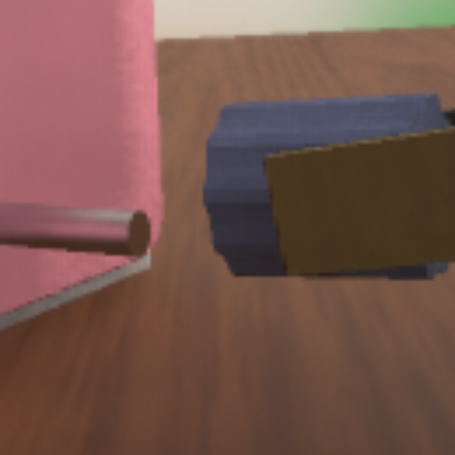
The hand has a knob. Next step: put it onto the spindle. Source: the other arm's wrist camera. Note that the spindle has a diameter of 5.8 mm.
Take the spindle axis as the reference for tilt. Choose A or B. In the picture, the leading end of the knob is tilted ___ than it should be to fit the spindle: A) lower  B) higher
A
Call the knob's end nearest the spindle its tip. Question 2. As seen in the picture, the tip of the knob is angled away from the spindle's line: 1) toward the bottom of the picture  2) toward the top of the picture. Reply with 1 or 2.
1
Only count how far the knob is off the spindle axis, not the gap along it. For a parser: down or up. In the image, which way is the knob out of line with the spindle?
up
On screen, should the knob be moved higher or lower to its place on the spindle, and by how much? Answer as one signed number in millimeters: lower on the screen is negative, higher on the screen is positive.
-6.3 mm
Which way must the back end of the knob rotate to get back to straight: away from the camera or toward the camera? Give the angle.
Toward the camera, 3°
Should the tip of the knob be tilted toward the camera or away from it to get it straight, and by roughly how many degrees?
Away from the camera, 3°
